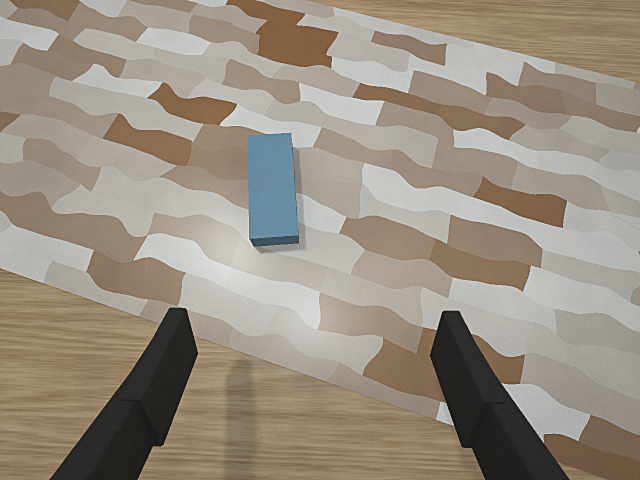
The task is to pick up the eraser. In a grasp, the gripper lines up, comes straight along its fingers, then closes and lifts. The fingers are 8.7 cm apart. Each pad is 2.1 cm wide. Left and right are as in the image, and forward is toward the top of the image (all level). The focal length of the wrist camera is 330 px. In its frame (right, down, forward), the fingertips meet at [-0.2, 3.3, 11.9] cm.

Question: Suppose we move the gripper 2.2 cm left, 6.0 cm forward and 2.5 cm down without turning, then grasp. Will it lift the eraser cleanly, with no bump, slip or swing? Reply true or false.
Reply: true

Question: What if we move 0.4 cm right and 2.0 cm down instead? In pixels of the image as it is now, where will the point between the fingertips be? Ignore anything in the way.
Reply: [325, 335]
